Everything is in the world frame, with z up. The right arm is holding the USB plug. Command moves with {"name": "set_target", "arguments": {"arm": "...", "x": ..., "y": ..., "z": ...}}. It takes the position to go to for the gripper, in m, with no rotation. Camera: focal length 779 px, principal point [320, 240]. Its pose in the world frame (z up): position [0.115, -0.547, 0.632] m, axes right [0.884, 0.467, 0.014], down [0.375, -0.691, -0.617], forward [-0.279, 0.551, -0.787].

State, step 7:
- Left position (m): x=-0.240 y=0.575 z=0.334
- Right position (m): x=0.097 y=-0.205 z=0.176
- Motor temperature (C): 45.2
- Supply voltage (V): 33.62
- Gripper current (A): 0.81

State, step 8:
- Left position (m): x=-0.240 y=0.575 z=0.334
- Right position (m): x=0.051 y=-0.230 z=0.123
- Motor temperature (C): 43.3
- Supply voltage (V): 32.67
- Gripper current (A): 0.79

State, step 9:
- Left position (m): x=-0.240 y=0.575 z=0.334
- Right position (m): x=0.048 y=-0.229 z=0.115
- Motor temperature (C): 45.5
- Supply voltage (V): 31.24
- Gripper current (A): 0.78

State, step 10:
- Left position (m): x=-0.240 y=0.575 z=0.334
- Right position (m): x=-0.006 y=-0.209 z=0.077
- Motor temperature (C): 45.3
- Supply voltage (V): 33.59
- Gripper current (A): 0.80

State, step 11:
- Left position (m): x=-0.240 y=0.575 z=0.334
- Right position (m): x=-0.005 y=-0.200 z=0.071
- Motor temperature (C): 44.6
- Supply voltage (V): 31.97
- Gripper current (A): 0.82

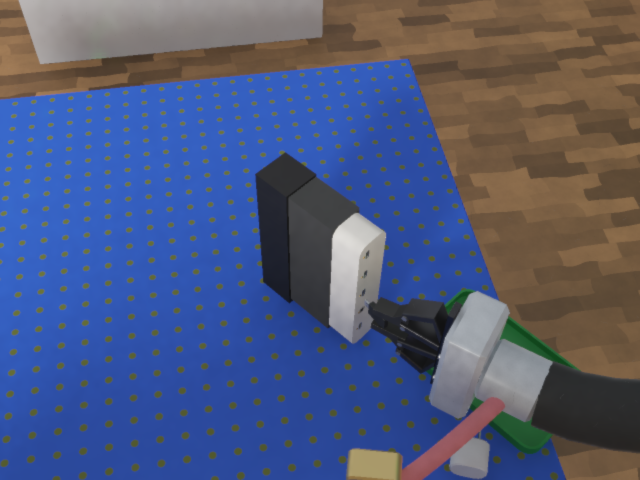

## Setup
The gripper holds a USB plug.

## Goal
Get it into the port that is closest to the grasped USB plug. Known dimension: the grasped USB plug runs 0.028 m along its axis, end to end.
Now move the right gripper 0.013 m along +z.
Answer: {"name": "set_target", "arguments": {"arm": "right", "x": -0.005, "y": -0.200, "z": 0.084}}
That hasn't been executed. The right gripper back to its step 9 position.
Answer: {"name": "set_target", "arguments": {"arm": "right", "x": 0.048, "y": -0.229, "z": 0.115}}
